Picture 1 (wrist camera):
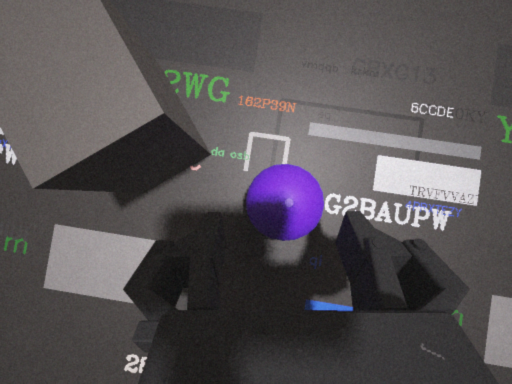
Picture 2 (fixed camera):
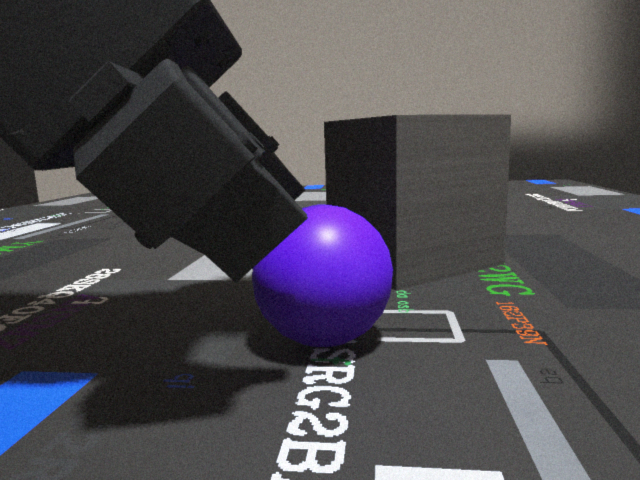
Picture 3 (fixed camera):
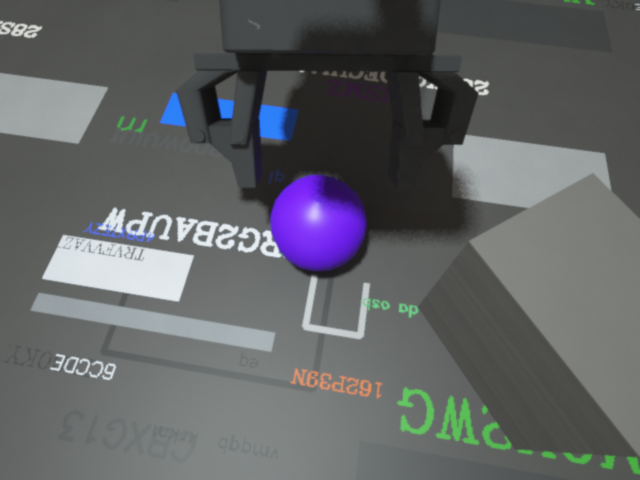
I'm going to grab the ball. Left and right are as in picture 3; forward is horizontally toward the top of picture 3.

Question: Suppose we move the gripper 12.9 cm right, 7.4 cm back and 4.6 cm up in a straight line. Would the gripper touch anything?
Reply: Yes.
